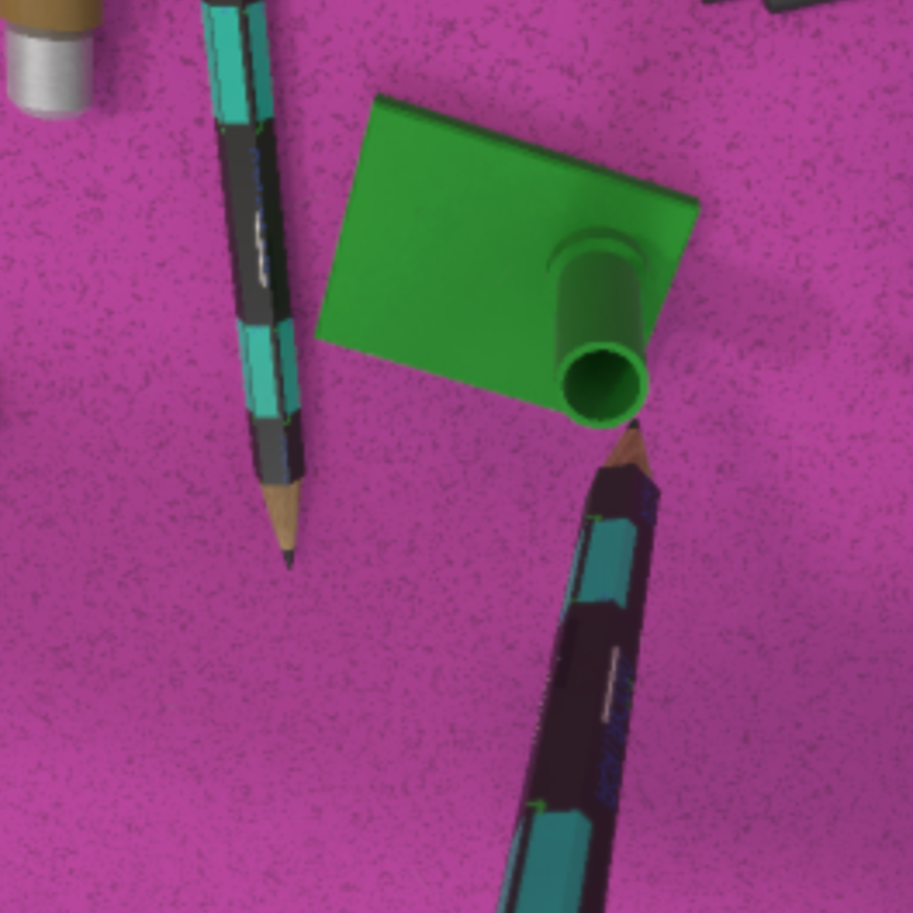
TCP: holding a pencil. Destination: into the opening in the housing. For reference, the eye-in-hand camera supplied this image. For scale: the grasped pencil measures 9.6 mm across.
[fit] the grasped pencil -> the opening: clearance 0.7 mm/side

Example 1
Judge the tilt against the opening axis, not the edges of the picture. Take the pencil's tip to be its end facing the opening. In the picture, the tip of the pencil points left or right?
right
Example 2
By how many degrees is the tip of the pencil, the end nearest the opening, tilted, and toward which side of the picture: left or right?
6° to the right
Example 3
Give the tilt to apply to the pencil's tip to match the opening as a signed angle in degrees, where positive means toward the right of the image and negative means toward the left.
-6°
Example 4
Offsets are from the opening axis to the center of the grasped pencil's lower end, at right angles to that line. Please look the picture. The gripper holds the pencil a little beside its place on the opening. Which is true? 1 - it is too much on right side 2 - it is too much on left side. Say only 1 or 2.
1
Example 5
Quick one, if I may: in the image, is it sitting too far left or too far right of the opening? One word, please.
right
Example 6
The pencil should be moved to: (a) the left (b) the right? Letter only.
a
